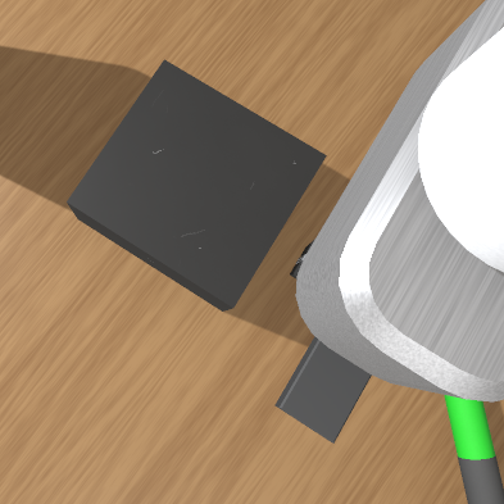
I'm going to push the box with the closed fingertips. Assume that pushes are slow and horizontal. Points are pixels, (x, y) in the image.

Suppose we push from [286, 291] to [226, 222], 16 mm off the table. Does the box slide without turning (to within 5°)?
Yes.
